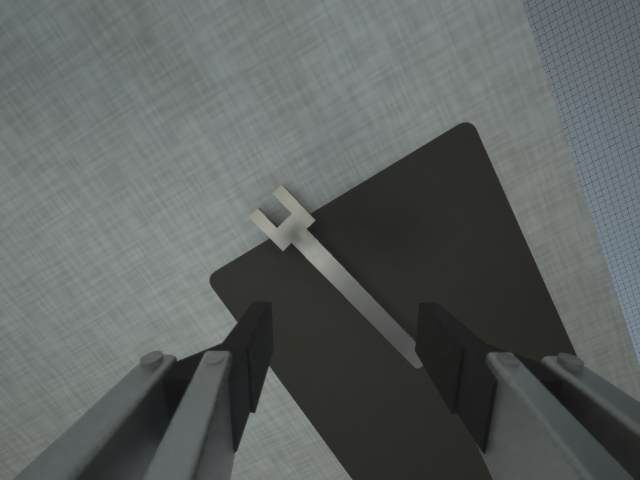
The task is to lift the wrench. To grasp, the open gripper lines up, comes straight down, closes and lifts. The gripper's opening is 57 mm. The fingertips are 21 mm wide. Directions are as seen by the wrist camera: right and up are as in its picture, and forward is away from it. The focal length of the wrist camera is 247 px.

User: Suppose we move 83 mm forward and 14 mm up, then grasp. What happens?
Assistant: It's held firmly, and lifts cleanly.
